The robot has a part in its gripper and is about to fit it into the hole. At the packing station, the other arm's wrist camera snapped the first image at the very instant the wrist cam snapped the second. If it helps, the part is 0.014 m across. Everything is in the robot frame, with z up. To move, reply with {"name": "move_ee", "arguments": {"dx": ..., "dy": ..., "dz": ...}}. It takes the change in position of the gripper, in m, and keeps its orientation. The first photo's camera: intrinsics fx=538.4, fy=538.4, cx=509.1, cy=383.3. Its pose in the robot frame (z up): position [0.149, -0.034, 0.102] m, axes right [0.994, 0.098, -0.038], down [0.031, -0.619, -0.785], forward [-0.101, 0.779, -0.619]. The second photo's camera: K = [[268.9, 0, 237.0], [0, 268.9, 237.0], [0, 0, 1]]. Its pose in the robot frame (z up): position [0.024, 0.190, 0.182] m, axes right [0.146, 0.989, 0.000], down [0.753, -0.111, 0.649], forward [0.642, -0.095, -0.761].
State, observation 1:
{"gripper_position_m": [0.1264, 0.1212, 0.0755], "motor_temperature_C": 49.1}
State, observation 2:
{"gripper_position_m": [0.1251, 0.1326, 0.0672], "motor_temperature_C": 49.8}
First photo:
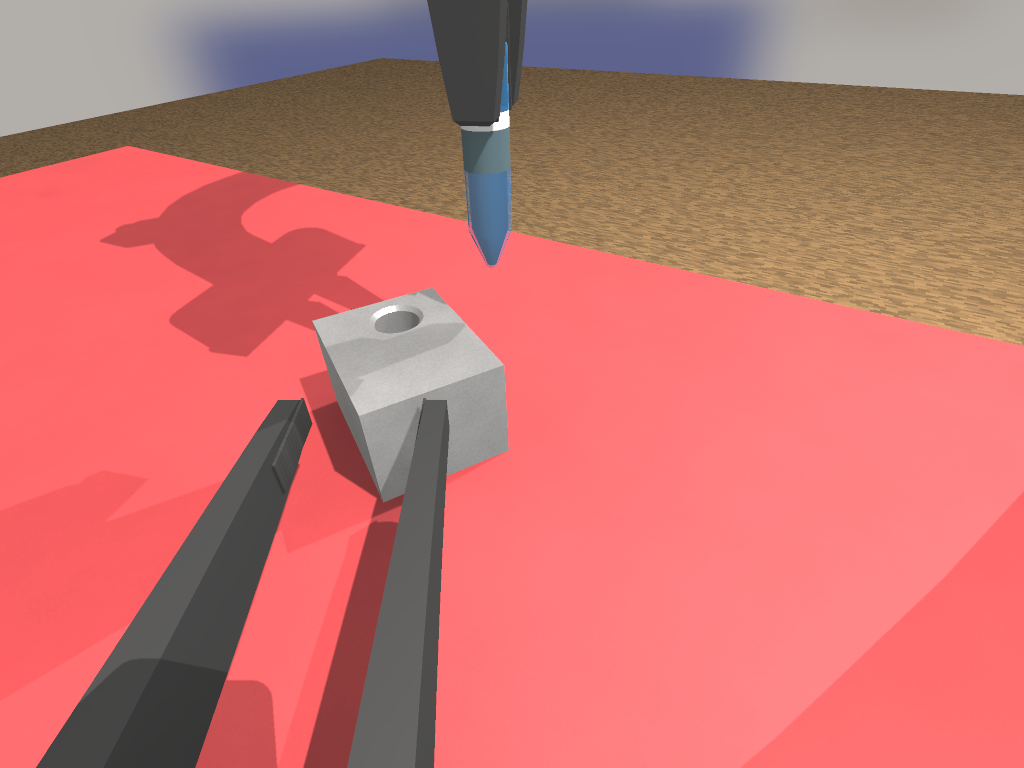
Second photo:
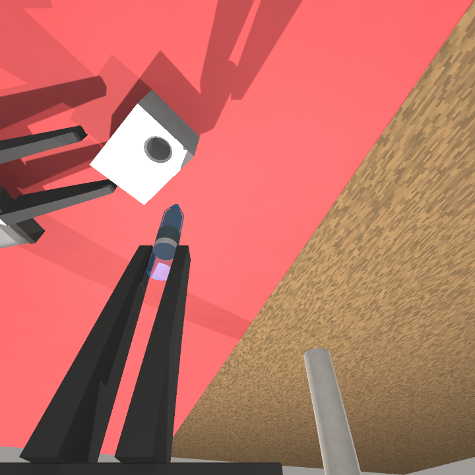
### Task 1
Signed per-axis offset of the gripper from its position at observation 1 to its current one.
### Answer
[-0.0013, 0.0114, -0.0083]

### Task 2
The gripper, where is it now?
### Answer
[0.1251, 0.1326, 0.0672]
